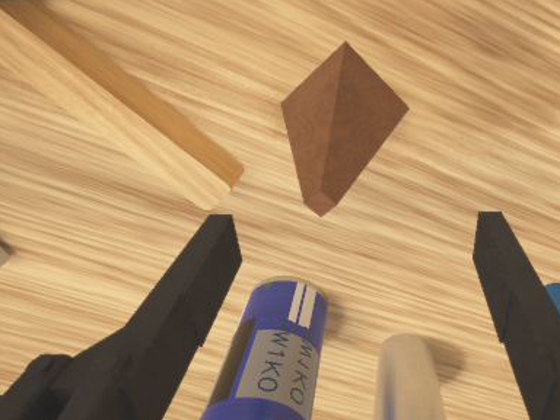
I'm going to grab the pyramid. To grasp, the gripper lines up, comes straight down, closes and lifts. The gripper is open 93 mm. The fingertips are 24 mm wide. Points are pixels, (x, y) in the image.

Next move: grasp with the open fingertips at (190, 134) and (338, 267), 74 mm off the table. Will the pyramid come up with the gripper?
No
